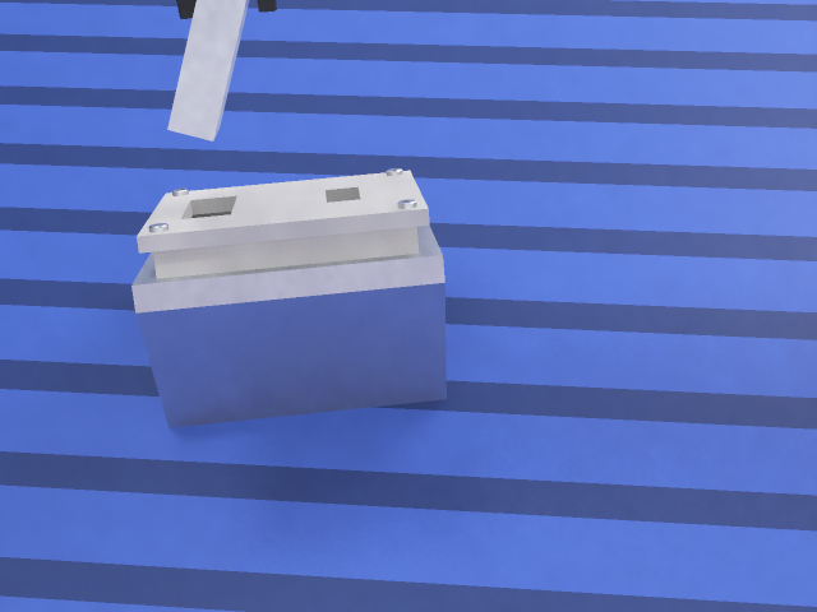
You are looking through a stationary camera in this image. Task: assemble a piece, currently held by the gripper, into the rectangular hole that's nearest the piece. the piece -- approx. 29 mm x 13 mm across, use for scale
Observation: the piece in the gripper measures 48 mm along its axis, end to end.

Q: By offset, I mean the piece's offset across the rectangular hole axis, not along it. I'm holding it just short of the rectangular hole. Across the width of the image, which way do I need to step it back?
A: To the right.

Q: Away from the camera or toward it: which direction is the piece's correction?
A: Away from the camera.

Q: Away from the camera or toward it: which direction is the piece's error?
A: Toward the camera.

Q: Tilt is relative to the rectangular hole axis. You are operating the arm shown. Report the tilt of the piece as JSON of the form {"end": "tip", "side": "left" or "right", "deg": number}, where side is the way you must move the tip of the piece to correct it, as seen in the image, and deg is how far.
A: {"end": "tip", "side": "right", "deg": 19.9}

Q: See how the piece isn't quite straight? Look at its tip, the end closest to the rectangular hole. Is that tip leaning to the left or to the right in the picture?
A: Left
